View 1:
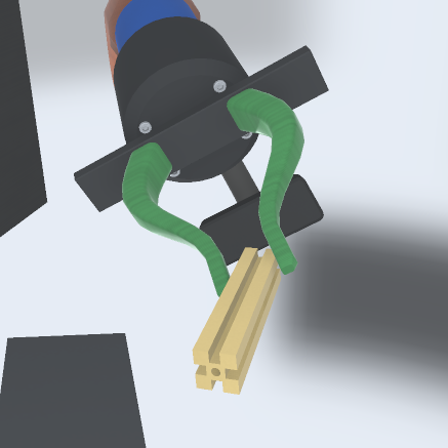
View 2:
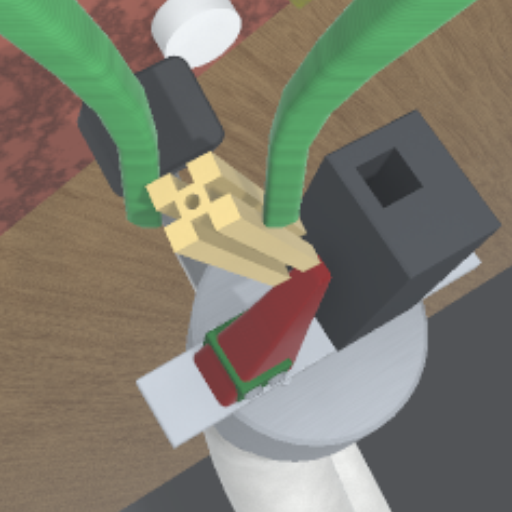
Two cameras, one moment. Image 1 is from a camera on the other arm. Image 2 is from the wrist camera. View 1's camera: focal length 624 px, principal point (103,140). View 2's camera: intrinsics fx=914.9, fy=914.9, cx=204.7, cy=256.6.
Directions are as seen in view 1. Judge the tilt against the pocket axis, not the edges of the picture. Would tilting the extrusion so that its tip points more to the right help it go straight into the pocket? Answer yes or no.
yes
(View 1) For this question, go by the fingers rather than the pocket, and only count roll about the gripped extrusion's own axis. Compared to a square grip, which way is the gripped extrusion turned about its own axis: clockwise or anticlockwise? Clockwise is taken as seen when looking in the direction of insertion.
Anticlockwise
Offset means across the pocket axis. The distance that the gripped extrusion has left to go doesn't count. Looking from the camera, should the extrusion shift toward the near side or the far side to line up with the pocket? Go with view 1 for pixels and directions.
Near side
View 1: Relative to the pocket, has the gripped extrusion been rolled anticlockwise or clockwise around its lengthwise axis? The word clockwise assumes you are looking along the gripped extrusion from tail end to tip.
Clockwise
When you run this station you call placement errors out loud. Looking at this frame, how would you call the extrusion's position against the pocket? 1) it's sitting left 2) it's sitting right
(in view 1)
2
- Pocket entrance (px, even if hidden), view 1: (82,377)
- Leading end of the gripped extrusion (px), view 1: (215,372)
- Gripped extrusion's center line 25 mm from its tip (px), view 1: (240,315)
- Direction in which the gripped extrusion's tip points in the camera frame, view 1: [-0.41, 0.27, -0.87]
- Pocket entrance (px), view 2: (389,177)
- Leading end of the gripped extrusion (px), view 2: (285,251)
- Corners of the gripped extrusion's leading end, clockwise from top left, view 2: (251,239), (298,216), (320,263), (273,286)
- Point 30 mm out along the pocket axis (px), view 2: (442,102)
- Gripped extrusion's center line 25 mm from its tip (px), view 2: (252,233)
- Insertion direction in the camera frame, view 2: [-0.12, 0.36, 0.93]
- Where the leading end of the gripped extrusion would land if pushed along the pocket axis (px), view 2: (279,262)
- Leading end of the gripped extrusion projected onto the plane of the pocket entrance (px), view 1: (222,388)
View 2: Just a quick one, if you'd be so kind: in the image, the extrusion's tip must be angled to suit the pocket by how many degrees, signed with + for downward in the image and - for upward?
+14°
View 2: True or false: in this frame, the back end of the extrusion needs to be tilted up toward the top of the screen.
True
